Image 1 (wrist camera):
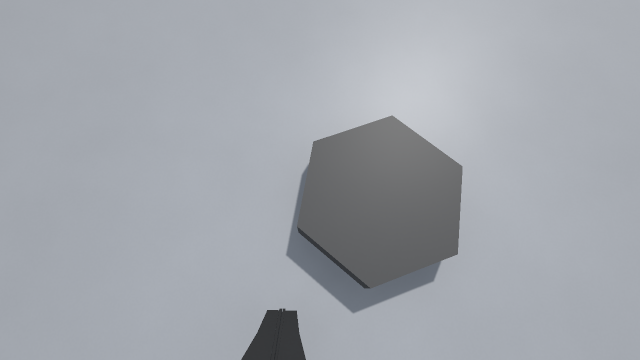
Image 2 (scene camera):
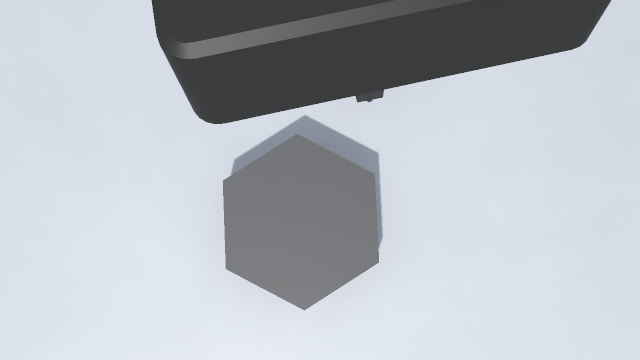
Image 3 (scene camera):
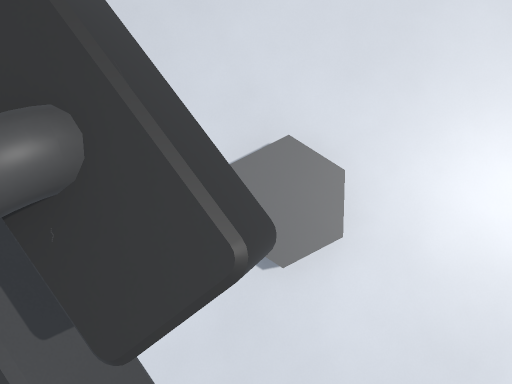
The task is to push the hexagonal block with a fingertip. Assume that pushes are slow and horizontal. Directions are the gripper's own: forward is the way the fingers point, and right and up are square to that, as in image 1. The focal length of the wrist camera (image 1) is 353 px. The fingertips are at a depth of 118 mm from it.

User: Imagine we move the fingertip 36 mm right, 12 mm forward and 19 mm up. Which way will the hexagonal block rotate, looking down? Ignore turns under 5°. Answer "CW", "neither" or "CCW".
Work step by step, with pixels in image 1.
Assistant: The push goes from (282, 327) to (388, 260).
In image 1, it goes mostly right.
The center of mass is at (378, 200).
The push's line passes below the center of mass.
Pushing right, below the center of mass, turns it counterclockwise.
Answer: CCW

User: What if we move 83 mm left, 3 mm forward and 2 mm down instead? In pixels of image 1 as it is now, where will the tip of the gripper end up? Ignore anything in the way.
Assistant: (37, 322)

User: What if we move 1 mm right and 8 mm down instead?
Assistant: (285, 347)
